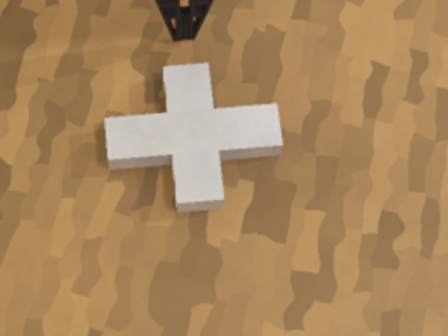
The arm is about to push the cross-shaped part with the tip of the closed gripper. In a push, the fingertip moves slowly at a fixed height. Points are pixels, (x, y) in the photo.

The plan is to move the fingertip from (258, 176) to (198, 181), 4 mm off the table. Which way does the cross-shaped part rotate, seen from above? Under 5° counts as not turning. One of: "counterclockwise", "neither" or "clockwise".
clockwise

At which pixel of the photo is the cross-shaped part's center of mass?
(192, 136)
